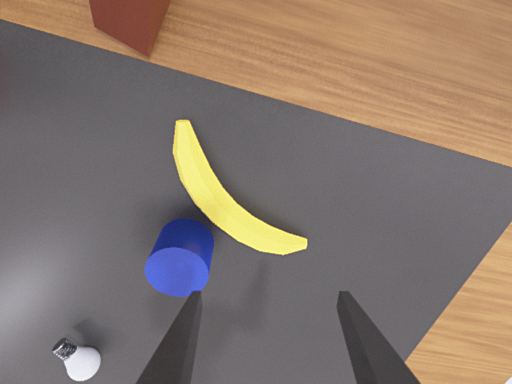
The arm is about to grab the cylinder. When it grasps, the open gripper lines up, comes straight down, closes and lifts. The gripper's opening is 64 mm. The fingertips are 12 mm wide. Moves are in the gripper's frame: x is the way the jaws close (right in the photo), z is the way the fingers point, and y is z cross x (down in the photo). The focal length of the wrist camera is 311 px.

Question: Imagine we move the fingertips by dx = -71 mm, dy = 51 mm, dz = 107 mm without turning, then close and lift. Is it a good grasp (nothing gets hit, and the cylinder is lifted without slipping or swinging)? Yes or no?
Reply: Yes
